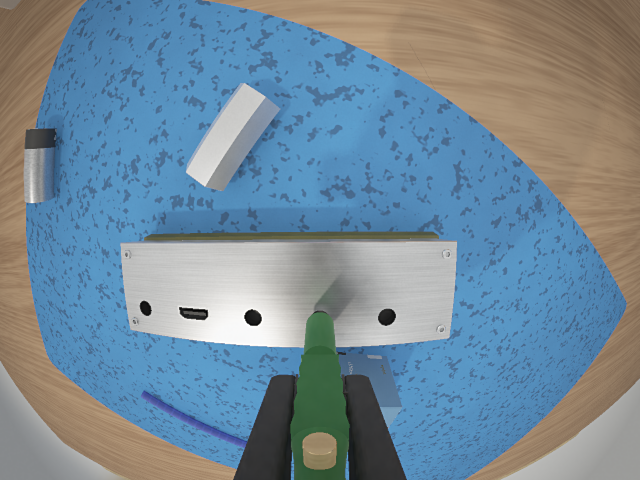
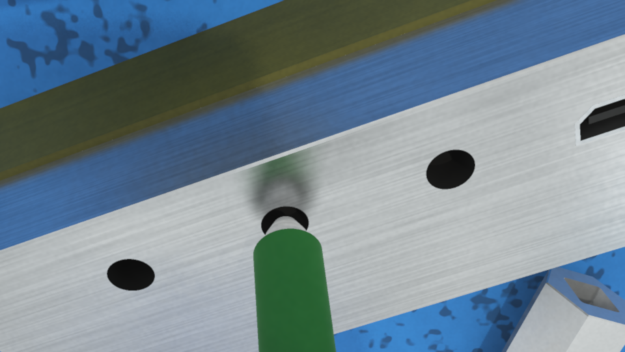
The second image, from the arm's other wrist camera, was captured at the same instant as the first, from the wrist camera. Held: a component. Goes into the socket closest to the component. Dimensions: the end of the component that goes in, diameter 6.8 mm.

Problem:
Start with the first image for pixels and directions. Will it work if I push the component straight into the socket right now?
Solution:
Yes. It's lined up and straight, so push it straight in.
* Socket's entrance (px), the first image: [319, 319]
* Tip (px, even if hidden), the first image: [319, 319]
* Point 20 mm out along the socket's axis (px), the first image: [319, 339]
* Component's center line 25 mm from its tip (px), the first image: [319, 346]
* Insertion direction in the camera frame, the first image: [0.00, -0.05, 1.00]
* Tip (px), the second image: [285, 225]
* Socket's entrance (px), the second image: [285, 224]
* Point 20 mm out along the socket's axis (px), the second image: [295, 326]
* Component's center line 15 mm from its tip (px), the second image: [292, 298]
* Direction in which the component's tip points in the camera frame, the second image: [-0.10, -0.61, 0.79]
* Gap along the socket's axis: 0.2 mm
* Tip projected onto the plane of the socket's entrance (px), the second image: [285, 224]
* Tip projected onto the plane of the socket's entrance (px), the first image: [319, 319]
